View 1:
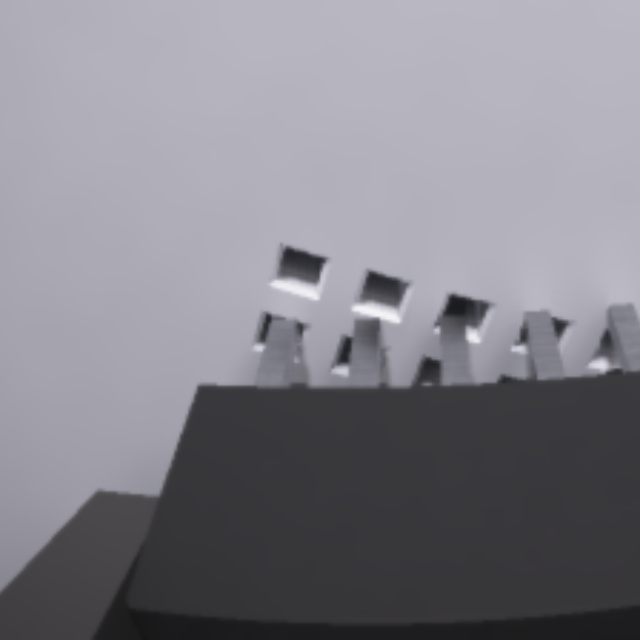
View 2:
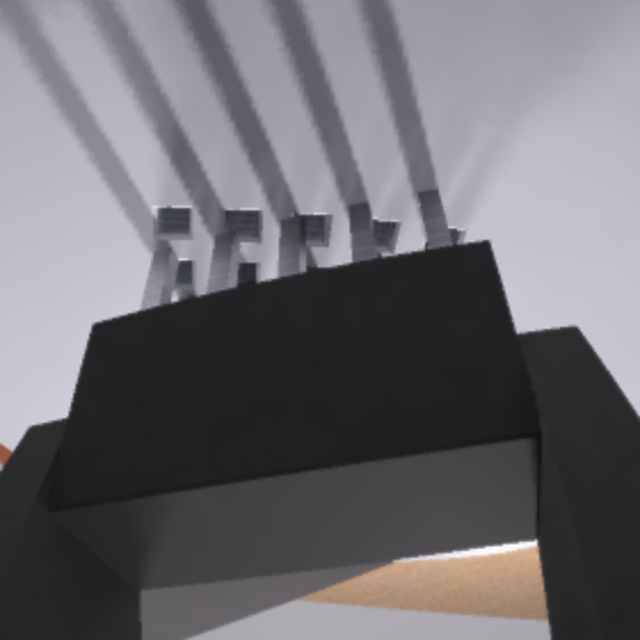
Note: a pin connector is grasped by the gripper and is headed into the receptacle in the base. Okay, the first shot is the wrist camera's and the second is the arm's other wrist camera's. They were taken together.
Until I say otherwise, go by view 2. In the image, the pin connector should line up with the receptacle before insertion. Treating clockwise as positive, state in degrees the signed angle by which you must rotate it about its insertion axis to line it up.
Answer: +20.3°

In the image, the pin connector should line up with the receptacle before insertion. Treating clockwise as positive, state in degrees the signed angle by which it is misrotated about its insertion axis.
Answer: -20.3°

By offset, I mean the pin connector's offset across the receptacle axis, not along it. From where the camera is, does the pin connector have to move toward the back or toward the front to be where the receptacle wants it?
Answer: back

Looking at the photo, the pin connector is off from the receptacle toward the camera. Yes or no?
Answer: Yes

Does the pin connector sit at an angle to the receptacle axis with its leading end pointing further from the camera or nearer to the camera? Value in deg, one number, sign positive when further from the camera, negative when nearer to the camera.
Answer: 0.0
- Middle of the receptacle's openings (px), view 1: (451, 349)
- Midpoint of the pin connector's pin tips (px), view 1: (454, 358)
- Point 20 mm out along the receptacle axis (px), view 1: (459, 493)
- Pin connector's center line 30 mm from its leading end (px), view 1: (471, 599)
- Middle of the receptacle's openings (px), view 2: (306, 256)
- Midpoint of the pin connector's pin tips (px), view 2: (302, 251)
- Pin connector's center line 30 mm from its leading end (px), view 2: (300, 452)
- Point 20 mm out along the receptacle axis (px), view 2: (306, 377)
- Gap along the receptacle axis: 0.2 mm
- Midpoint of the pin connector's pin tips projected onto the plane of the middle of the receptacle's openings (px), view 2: (302, 250)
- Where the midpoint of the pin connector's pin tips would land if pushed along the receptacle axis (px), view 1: (454, 357)

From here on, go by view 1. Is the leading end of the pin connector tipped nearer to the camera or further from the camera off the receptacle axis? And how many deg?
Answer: 0.0°
